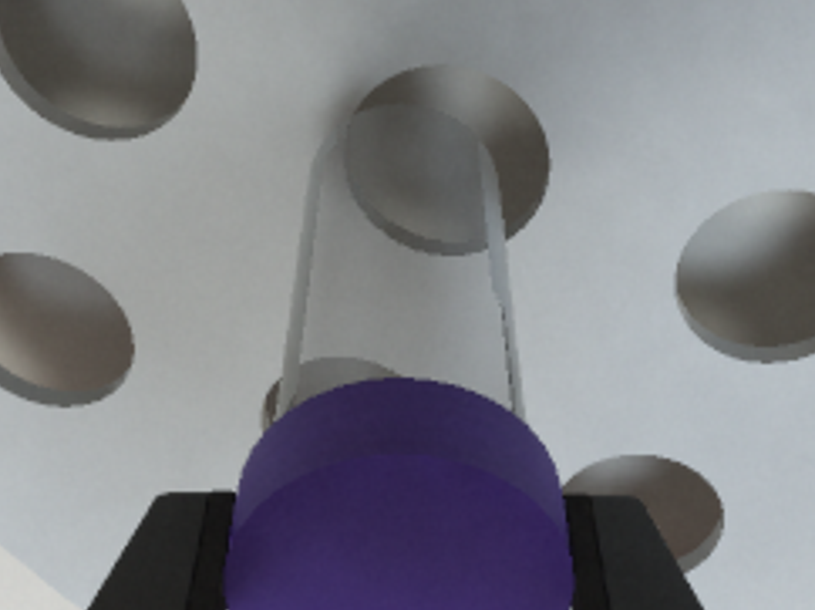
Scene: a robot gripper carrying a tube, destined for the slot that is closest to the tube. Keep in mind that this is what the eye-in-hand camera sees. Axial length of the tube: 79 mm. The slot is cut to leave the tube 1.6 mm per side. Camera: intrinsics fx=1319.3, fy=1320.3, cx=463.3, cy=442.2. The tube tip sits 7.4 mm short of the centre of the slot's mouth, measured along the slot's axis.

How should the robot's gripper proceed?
Swing the tube's rear end 6° left and 2° away from the camera, pivoting on its leading end. Move the tube 5.0 mm right and 1.6 mm towards the camera. Then push it straight in.
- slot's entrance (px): (446, 164)
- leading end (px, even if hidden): (403, 190)
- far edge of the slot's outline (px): (424, 252)
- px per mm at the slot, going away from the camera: 6.4
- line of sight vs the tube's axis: 27°
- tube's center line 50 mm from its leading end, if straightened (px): (347, 406)
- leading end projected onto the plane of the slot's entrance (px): (409, 166)
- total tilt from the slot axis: 7°
